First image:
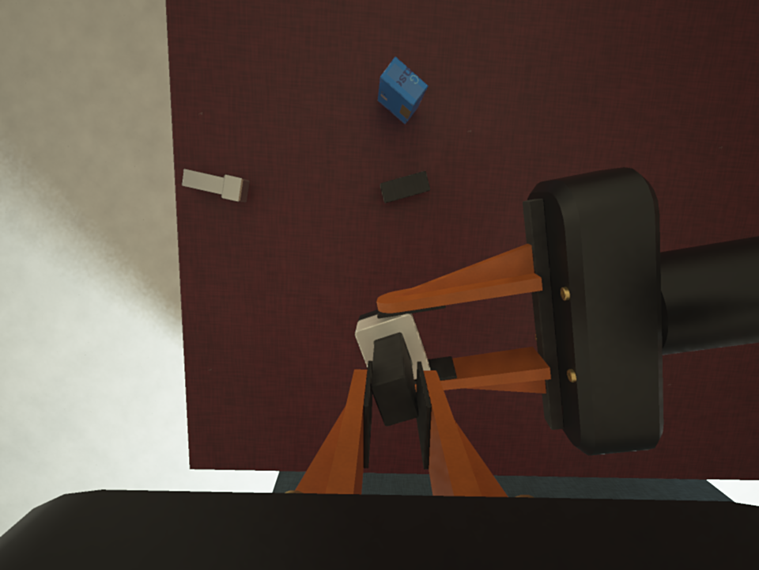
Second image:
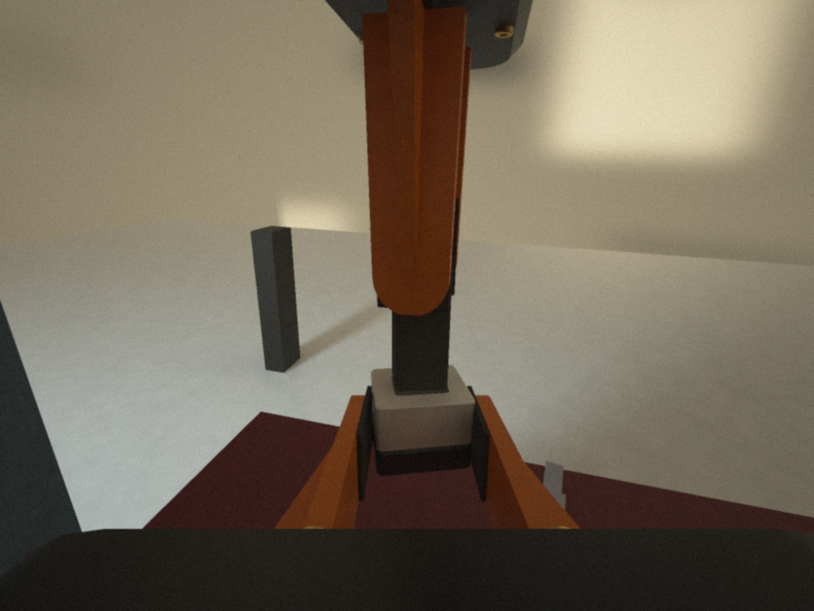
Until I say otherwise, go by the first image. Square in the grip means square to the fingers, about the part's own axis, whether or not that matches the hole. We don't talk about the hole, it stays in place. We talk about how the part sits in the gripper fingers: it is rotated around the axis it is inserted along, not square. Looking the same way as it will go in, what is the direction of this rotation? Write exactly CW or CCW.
CCW
